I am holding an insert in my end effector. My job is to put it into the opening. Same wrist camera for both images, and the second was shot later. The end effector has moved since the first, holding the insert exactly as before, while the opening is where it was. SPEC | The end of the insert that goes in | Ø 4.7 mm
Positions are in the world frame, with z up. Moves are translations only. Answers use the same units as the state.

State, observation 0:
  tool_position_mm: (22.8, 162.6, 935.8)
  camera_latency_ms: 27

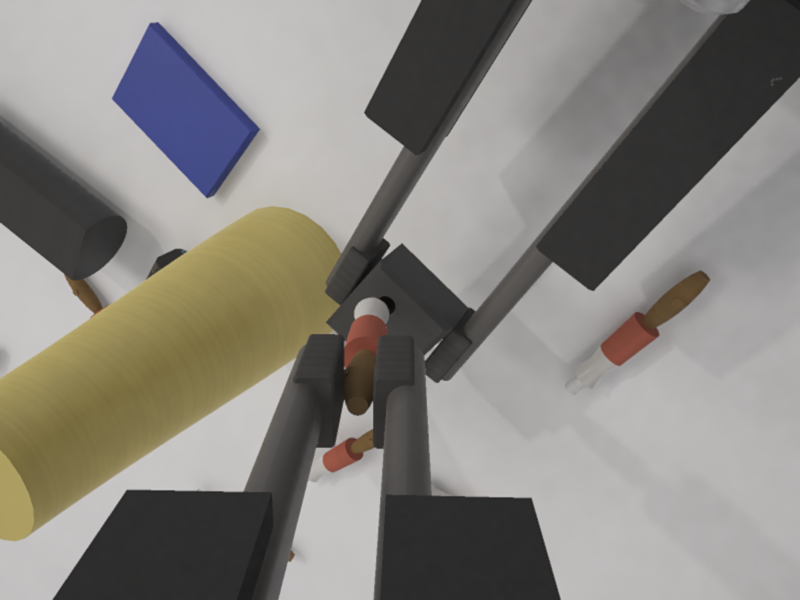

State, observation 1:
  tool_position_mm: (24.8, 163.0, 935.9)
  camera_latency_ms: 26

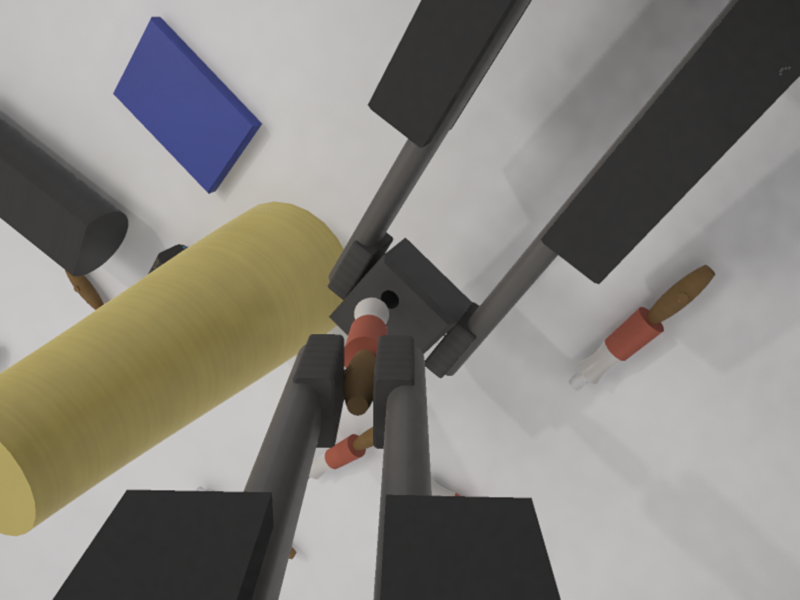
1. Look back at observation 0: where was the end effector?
(22.8, 162.6, 935.8)

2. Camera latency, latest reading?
26 ms
